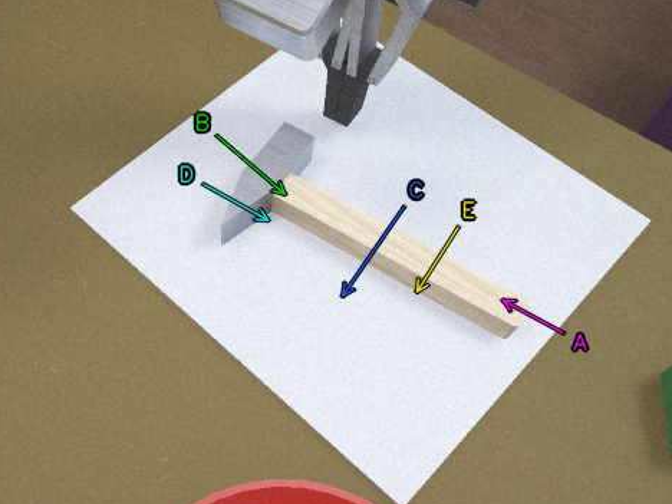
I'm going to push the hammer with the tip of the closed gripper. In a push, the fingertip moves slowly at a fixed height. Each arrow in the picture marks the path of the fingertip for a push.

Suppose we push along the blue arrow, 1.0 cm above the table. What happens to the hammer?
It slides, and turns clockwise by about 40° (seen from above).
